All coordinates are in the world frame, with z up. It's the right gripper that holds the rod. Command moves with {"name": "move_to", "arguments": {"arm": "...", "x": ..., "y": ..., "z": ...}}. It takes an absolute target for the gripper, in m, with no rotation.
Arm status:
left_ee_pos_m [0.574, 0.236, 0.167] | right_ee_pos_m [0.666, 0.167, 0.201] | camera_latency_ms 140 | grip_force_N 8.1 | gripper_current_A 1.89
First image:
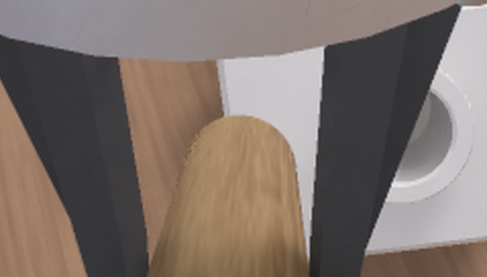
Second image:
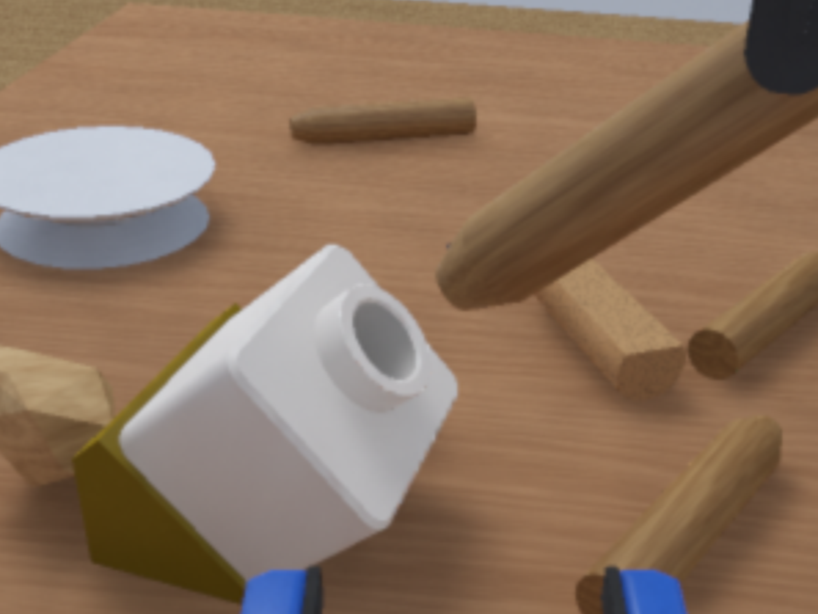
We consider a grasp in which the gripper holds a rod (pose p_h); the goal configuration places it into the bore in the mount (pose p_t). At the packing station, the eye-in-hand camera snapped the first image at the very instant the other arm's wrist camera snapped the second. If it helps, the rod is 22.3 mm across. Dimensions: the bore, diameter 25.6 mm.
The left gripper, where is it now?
[0.574, 0.236, 0.167]
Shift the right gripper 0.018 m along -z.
{"name": "move_to", "arguments": {"arm": "right", "x": 0.666, "y": 0.167, "z": 0.183}}
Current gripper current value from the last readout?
1.89 A
